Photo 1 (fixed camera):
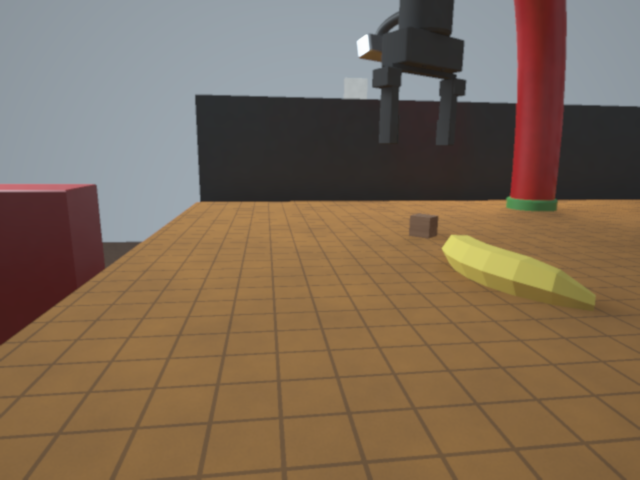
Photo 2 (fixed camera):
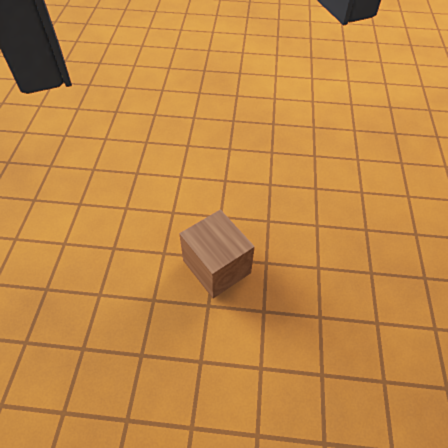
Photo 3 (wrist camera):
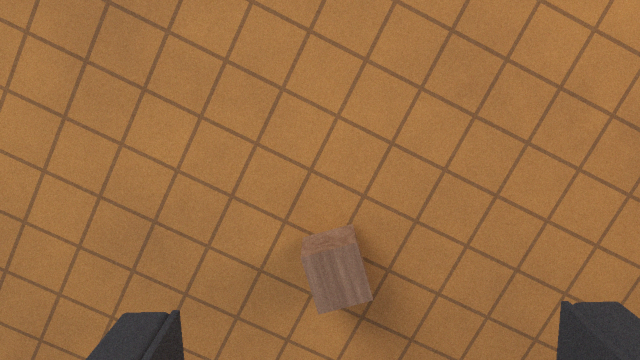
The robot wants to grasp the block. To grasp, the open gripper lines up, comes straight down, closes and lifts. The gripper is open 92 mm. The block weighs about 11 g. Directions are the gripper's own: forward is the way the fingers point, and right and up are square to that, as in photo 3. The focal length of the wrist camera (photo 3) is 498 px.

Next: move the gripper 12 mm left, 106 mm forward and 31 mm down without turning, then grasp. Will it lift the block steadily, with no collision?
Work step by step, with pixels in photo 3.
Open fingertips: (226, 284) and (422, 280)
Their height above the table: 9 mm
Way in: clear.
The fingers overlap it by 17 mm from their tips.
Width at the pads: 26 mm
Once gripped, the pads press on it head-on.
Weight: about 11 g
Center of mass: (336, 267), 9 mm horizontally from the middle of where it's gripped
The pads can hold that.
Answer: Yes

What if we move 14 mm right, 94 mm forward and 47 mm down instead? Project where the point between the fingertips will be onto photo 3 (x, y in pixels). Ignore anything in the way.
(382, 324)
